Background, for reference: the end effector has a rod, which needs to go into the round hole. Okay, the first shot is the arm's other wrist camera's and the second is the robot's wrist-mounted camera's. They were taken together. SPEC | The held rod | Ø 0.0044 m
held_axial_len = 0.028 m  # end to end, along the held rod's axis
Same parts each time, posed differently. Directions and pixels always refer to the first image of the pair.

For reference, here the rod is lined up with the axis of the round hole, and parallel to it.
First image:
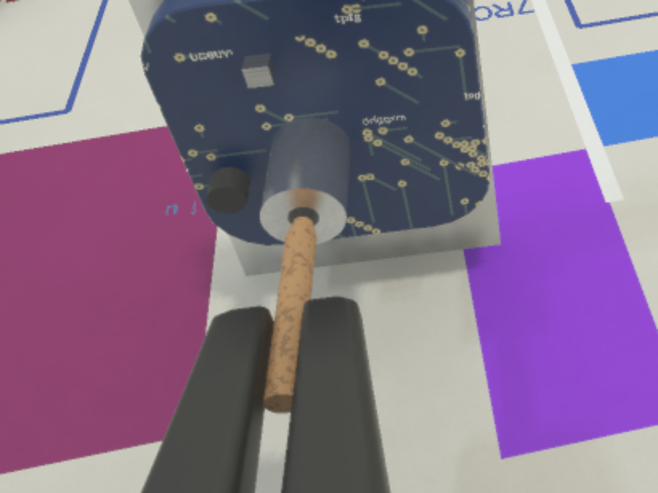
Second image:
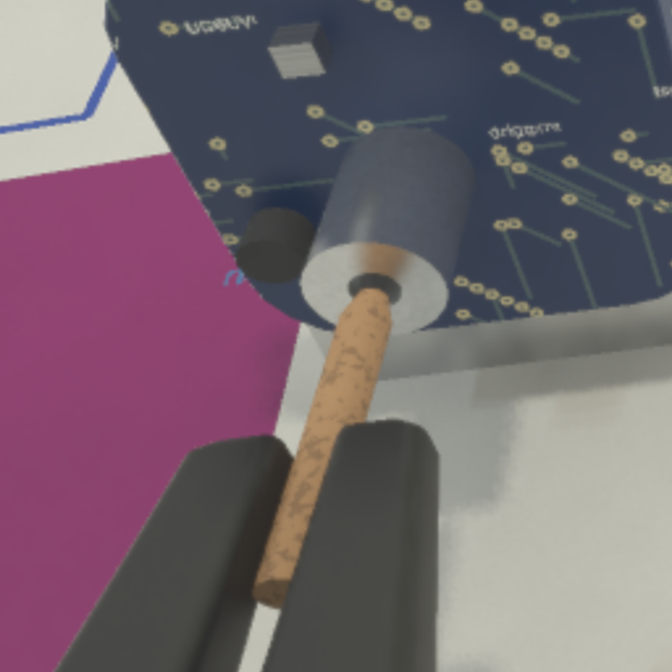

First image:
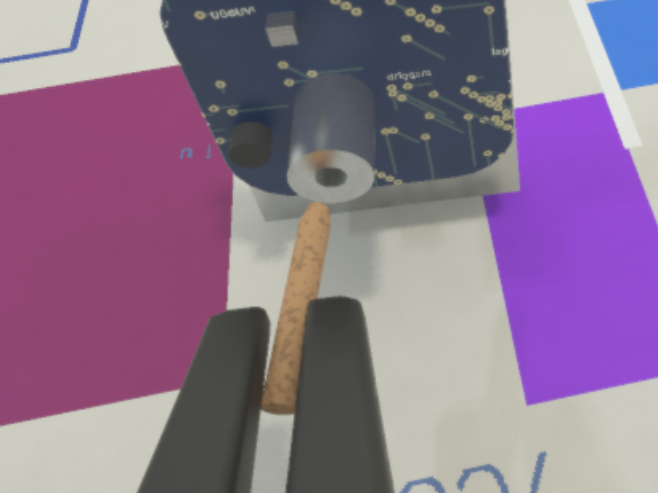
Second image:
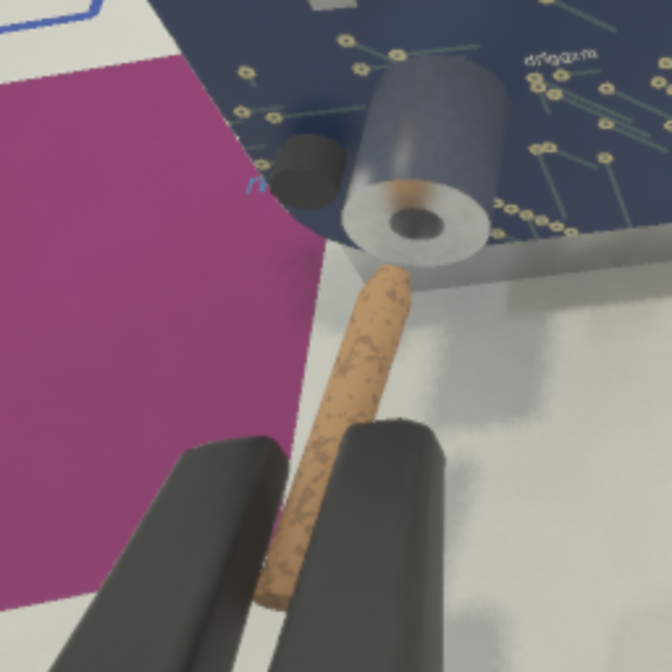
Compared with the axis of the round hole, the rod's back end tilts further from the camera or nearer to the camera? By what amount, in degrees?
Further, 6 degrees
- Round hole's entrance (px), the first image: (331, 177)

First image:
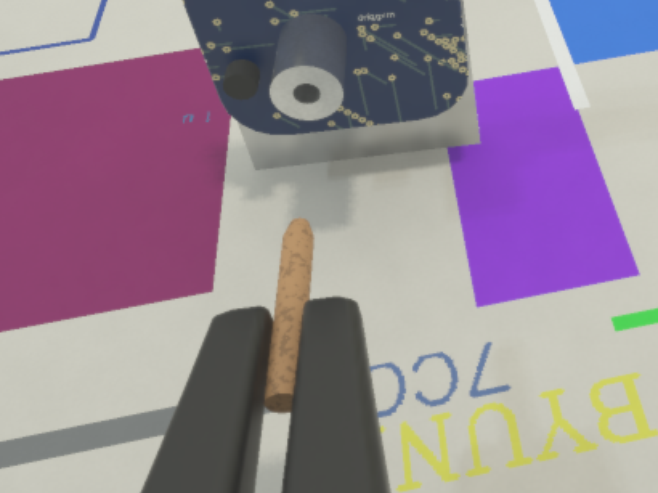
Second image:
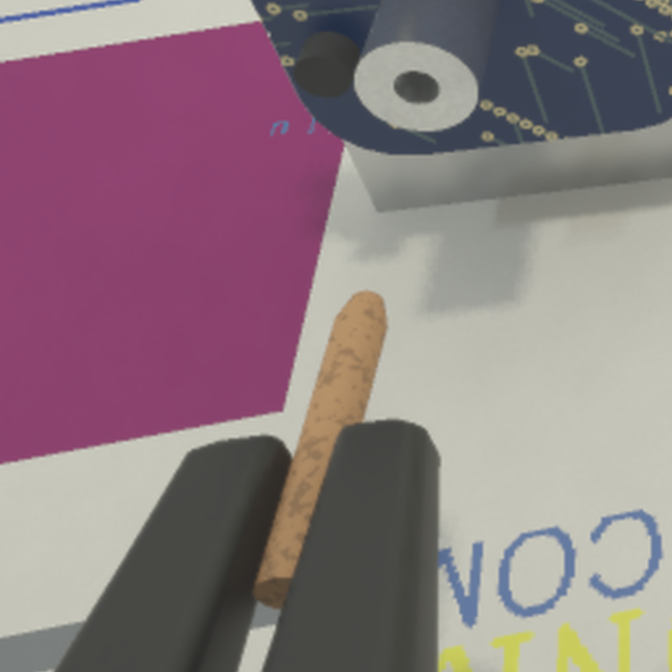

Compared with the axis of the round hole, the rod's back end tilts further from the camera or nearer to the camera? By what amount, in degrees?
Nearer, 1 degree
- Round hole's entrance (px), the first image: (306, 93)

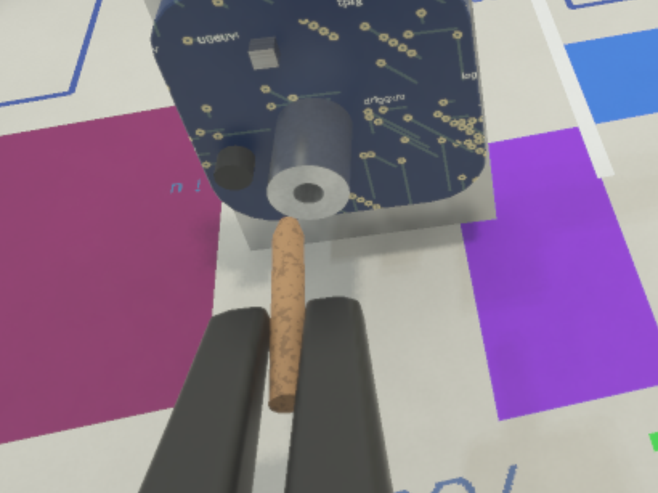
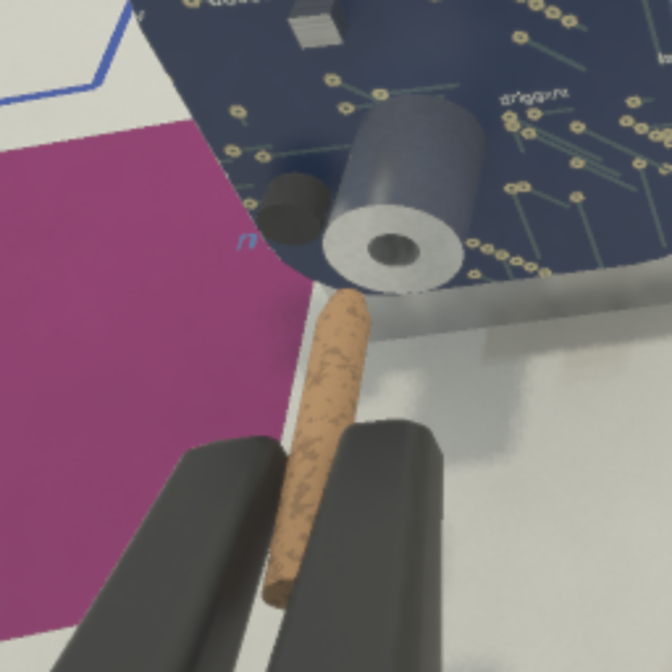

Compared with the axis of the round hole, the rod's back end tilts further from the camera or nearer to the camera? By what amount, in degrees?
Nearer, 1 degree
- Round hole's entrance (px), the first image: (308, 193)

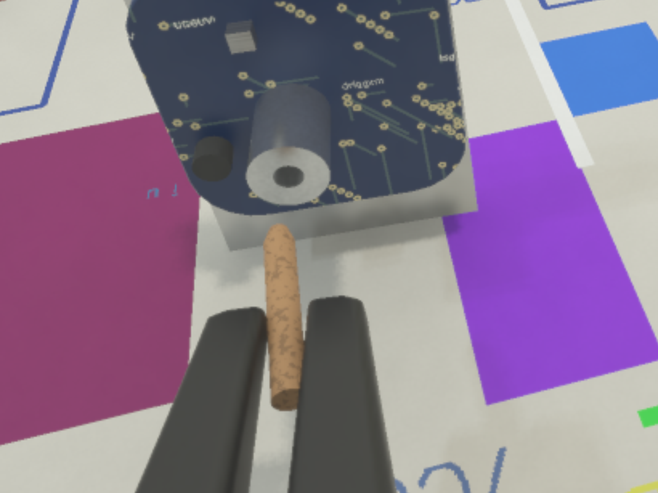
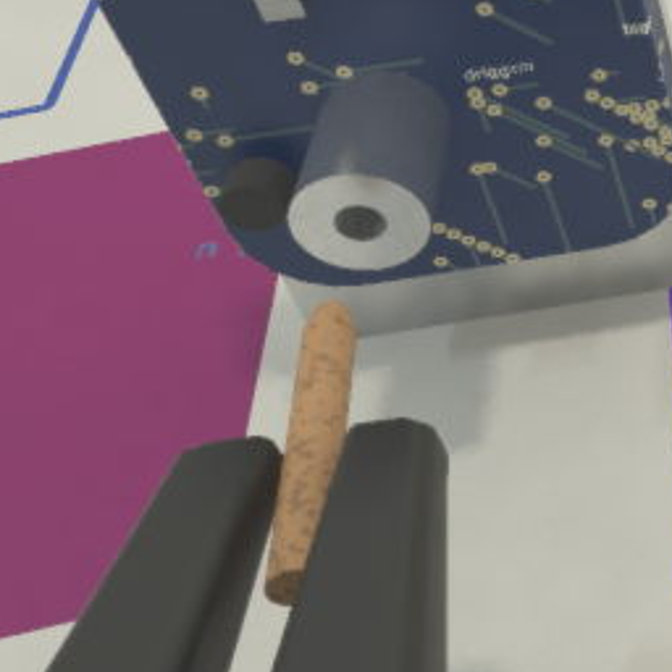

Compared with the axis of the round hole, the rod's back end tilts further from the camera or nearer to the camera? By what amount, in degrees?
Nearer, 3 degrees
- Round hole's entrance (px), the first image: (288, 176)

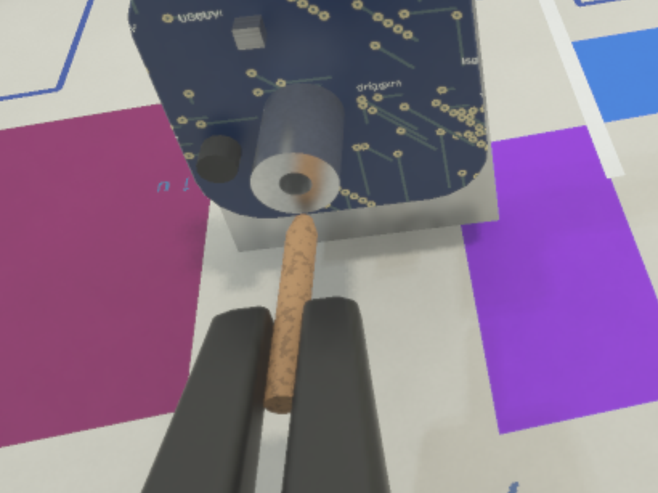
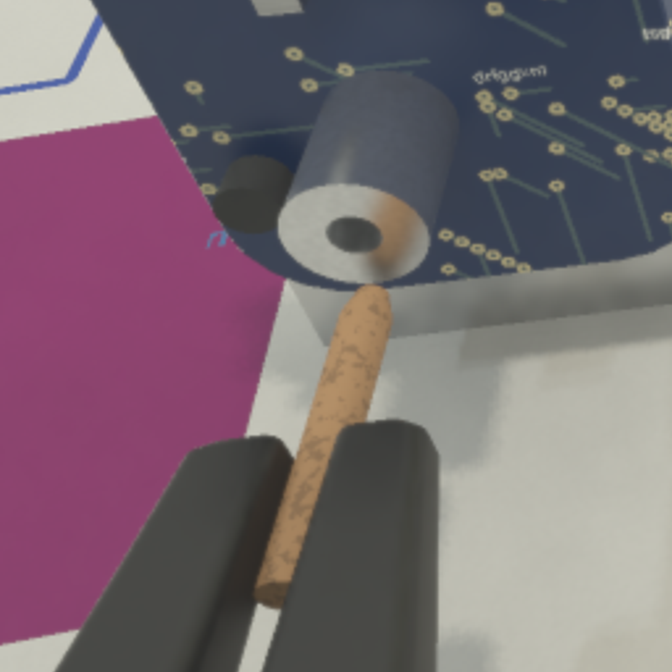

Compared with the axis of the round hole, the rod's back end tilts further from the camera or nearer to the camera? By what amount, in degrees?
Further, 2 degrees
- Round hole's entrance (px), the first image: (295, 184)
